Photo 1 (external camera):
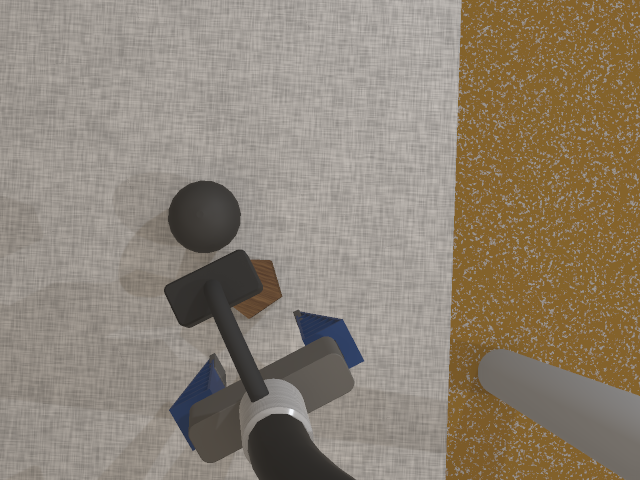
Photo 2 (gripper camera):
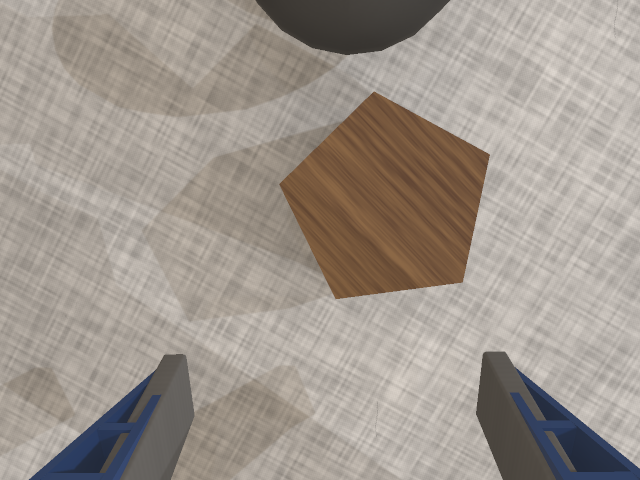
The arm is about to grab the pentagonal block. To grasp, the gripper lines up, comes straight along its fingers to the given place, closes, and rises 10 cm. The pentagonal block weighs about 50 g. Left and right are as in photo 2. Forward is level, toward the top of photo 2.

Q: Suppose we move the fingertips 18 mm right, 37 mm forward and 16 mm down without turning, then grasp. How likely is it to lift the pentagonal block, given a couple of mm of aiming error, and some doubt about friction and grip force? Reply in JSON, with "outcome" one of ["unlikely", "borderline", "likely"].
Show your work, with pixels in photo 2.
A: Open fingertips: (264, 243) and (528, 239)
Their height above the table: 27 mm
Way in: clear.
The fingers overlap it by 16 mm from their tips.
Width at the pads: 48 mm
Once gripped, the pads press on it about 20° from head-on.
Weight: about 50 g
Center of mass: (380, 201)
The pads can hold that.
Answer: {"outcome": "likely"}

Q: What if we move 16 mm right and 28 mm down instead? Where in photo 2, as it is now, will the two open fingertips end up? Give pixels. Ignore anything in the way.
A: (262, 351) and (500, 349)

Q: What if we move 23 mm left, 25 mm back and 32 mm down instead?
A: (154, 418) and (381, 417)

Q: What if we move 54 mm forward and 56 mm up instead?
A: (71, 182) and (610, 172)
